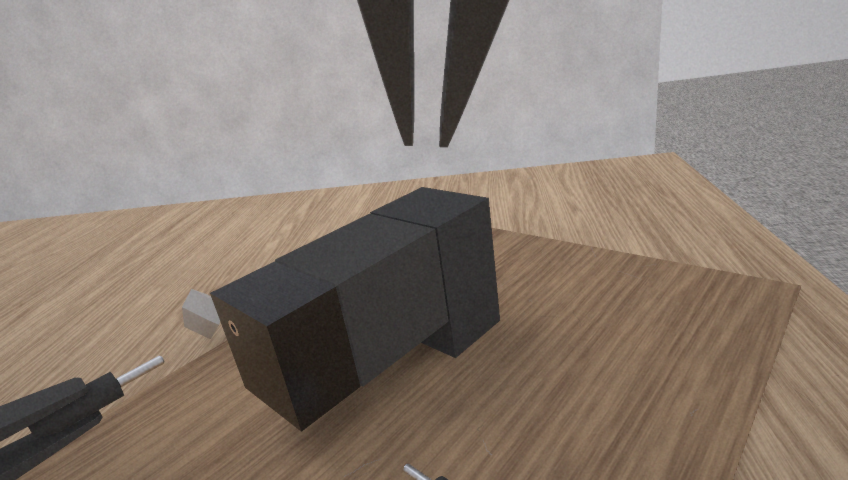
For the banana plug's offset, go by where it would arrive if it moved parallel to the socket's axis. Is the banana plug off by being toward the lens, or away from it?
Away from the lens, 6 mm.
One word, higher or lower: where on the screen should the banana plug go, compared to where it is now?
lower
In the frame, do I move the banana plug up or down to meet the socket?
down
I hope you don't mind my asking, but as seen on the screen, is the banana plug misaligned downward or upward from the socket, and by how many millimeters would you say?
Upward, 3 mm
